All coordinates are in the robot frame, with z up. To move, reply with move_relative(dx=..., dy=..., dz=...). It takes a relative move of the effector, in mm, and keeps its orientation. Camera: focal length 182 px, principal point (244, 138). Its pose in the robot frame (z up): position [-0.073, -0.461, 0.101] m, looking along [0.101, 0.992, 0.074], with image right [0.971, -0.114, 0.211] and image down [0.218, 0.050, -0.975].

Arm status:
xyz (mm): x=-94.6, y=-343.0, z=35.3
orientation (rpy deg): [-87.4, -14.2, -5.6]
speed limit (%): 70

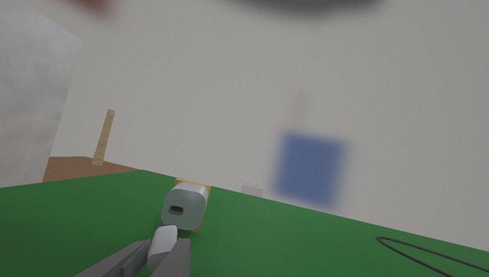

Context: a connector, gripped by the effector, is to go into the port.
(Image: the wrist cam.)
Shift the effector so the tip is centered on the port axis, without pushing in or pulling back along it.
move_relative(dx=-2.0, dy=0.0, dz=2.2)
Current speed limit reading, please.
70%
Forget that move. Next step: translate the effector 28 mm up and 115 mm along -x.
move_relative(dx=-115.0, dy=0.0, dz=28.0)
